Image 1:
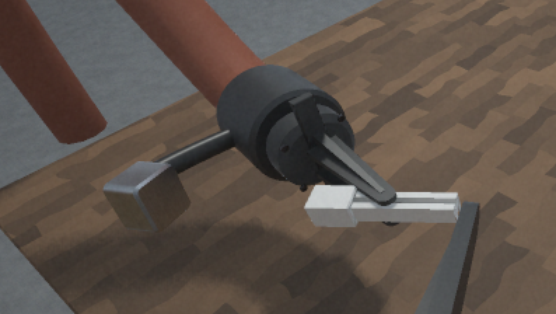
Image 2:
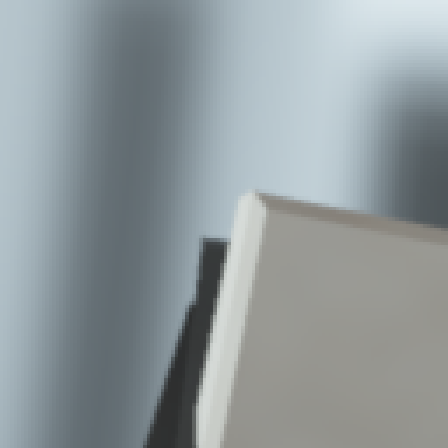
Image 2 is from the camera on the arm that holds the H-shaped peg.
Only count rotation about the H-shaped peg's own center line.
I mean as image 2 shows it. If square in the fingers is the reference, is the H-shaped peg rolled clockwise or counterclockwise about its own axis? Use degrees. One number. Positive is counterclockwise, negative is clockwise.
-5
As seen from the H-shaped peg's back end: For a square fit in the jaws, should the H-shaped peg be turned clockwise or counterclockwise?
Counterclockwise
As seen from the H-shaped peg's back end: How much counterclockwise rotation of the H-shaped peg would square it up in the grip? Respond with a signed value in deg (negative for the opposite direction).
5
